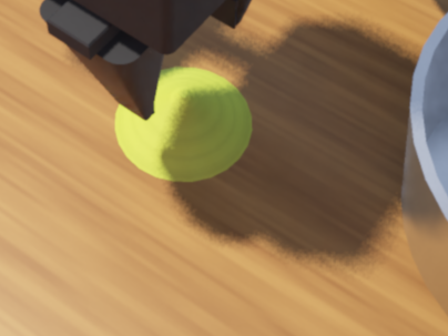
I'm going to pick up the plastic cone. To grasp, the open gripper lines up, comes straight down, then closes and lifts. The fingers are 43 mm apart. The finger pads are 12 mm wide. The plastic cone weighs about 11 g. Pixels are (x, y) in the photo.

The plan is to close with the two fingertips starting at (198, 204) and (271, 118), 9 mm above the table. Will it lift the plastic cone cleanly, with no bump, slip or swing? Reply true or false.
false
